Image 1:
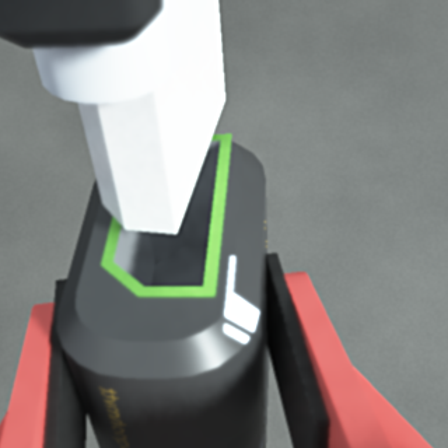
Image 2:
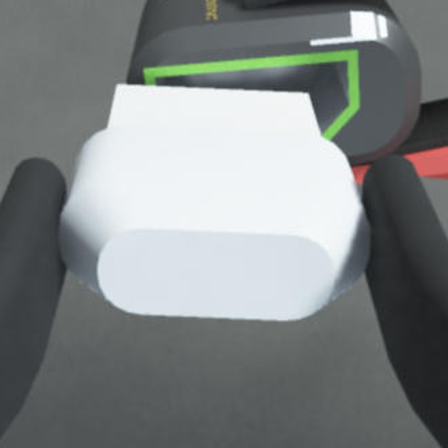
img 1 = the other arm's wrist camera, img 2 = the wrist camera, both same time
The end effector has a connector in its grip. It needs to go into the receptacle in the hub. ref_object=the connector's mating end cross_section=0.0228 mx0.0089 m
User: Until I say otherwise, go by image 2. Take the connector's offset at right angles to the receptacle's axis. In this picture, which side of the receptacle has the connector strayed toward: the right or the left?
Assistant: It has strayed toward the left.
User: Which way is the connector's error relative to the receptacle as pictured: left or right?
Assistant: Left
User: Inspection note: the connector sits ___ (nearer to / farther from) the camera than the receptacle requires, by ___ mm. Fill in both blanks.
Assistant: Farther from, 1 mm
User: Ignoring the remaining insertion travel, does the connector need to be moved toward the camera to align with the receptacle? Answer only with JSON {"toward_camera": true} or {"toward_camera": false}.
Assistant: {"toward_camera": true}
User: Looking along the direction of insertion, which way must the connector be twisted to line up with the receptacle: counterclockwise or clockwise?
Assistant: counterclockwise
